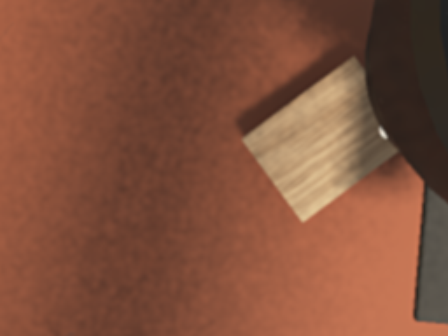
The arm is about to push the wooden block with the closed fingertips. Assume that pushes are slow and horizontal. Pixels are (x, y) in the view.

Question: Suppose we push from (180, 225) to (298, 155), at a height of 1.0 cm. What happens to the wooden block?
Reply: It slides along with almost no turn.

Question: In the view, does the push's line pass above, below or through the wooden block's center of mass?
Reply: Through it

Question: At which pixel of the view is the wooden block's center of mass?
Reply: (326, 138)

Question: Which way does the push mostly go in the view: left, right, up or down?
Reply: right
